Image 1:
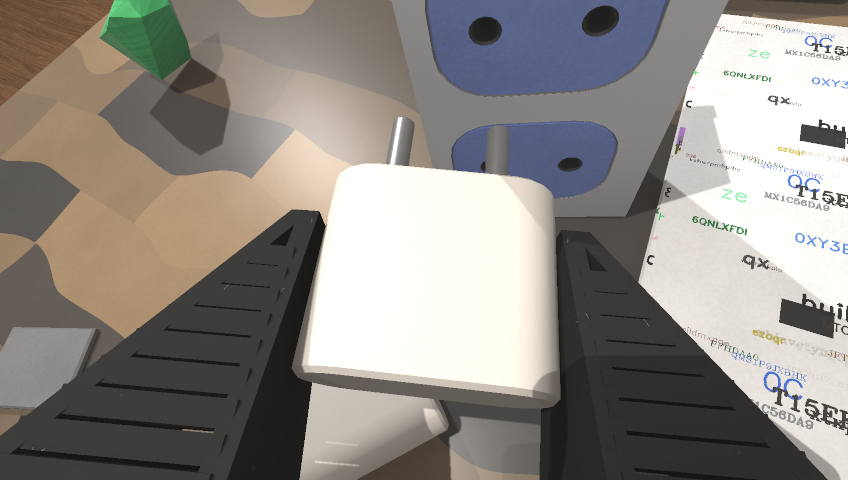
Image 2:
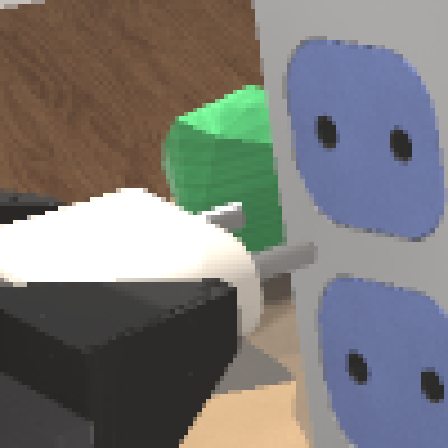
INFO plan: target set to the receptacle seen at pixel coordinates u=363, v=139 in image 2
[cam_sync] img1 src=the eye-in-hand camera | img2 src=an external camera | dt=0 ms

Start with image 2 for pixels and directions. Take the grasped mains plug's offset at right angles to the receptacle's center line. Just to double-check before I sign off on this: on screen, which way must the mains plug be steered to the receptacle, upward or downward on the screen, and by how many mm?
Upward, 9.8 mm

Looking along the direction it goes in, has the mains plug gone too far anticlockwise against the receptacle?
No

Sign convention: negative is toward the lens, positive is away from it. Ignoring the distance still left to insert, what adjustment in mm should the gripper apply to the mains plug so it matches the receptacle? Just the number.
-20.5

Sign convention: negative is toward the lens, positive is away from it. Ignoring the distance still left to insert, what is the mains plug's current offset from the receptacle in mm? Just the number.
20.5
